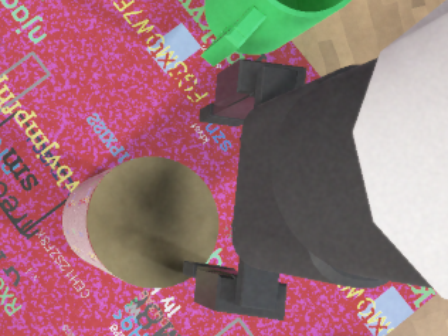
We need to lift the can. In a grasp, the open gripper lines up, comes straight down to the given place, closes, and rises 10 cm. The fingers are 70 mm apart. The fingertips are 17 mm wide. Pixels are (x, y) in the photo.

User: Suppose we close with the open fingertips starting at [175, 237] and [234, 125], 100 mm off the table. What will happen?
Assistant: A finger hits the can on the way in.
